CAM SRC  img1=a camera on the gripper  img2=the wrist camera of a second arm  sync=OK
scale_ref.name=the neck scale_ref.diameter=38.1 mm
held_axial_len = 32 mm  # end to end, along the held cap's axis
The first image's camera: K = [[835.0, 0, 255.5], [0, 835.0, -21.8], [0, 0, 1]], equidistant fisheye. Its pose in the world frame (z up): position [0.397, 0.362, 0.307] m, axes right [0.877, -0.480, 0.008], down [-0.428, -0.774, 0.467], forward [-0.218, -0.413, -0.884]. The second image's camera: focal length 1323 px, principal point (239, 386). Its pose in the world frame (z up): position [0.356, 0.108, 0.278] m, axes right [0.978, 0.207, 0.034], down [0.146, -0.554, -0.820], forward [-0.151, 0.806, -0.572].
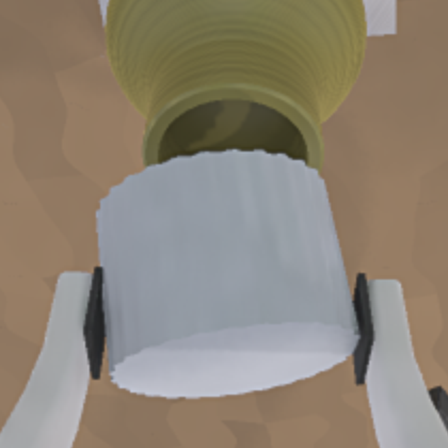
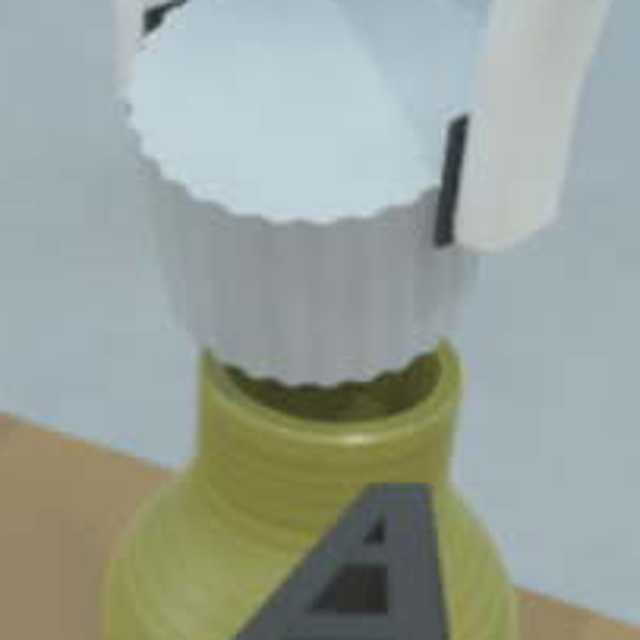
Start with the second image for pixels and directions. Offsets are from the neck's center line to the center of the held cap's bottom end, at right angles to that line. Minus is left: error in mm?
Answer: -3 mm

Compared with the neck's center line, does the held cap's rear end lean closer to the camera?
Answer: yes

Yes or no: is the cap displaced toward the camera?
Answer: No

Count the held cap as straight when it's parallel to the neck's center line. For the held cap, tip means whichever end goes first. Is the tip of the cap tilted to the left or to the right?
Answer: The tip is tilted to the right.
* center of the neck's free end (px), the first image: (232, 159)
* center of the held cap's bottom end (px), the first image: (211, 209)
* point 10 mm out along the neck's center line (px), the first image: (232, 191)
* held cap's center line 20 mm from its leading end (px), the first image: (226, 305)
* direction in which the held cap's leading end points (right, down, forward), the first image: [-0.16, -0.73, 0.66]
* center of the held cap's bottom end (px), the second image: (319, 253)
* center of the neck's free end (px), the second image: (331, 358)
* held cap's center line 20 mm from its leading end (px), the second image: (315, 150)
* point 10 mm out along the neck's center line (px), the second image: (336, 298)
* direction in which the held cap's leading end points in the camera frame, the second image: [0.07, 0.56, 0.83]
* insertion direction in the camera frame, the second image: [-0.03, 0.82, 0.57]
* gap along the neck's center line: 15 mm
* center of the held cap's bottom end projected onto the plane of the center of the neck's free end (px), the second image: (311, 347)
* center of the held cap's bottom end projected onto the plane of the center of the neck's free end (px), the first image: (214, 158)
